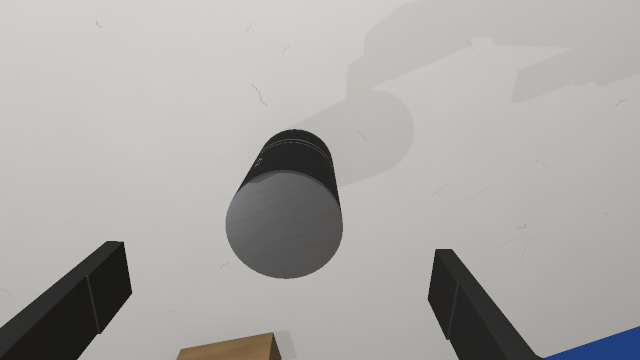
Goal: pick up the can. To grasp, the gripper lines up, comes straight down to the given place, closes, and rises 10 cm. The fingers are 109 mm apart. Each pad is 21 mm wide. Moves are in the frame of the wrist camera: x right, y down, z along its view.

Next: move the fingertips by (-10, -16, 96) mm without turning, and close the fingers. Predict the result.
It's held firmly, and lifts cleanly.

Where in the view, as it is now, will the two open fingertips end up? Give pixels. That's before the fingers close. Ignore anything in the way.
(196, 203) and (368, 208)

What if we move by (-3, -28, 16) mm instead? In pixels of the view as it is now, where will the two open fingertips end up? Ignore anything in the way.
(143, 188) and (411, 195)

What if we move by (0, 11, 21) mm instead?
(155, 282) and (415, 287)

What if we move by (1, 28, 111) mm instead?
(220, 269) and (381, 272)
